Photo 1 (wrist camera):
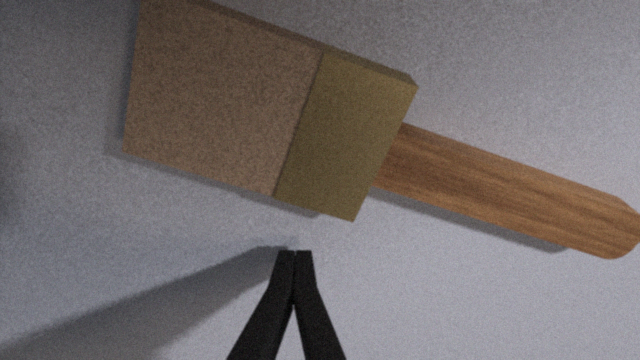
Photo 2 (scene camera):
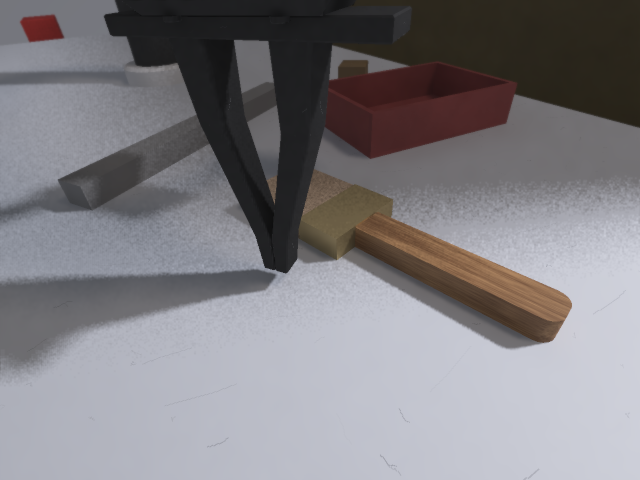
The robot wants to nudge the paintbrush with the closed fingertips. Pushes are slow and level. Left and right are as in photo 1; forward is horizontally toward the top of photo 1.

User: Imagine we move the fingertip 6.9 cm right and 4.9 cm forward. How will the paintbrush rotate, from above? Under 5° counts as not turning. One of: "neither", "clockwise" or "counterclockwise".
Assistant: counterclockwise

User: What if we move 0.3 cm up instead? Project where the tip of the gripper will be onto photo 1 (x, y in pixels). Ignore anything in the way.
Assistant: [295, 268]

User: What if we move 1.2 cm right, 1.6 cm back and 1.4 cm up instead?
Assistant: [330, 326]

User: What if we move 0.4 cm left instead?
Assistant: [283, 262]
